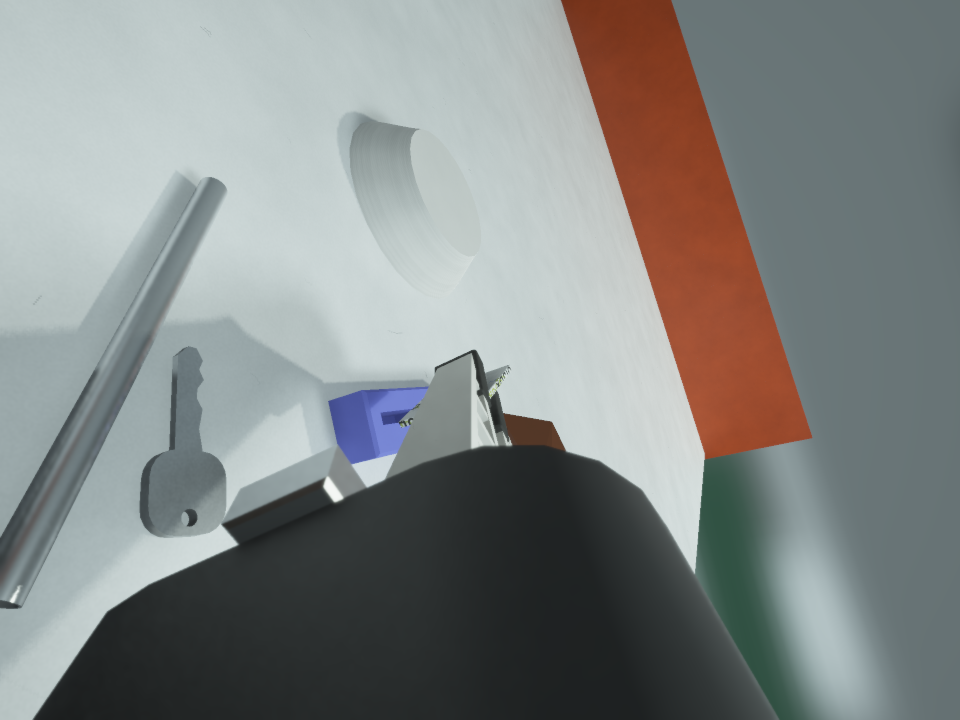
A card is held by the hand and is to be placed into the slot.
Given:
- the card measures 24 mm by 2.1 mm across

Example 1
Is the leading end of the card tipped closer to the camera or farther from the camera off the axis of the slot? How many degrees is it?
farther, 1 degree
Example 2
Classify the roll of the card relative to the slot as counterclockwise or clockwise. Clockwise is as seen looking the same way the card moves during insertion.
counterclockwise
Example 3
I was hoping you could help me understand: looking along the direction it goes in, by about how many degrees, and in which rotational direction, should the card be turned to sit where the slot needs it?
21° clockwise
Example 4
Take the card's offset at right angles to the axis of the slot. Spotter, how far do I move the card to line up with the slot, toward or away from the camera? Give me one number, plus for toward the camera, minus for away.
-7.8 mm
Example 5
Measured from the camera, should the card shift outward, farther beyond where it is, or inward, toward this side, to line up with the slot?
Outward
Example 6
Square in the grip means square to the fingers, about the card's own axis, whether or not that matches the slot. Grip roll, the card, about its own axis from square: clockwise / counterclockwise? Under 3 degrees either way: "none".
clockwise
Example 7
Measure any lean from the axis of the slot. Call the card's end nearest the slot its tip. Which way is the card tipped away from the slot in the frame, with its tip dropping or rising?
dropping
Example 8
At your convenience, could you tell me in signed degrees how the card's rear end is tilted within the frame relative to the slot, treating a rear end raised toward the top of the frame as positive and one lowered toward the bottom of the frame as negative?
+2°
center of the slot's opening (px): [403, 415]
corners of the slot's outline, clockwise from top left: [380, 412], [422, 407], [424, 418], [383, 425]
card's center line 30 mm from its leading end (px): [494, 382]
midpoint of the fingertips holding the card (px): [467, 381]
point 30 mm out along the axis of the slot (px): [478, 394]
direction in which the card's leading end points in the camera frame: [-0.85, 0.31, 0.43]
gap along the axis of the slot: 10.3 mm
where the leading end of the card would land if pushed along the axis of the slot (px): [390, 416]
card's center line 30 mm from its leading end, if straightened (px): [496, 385]
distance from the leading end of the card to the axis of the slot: 7.9 mm
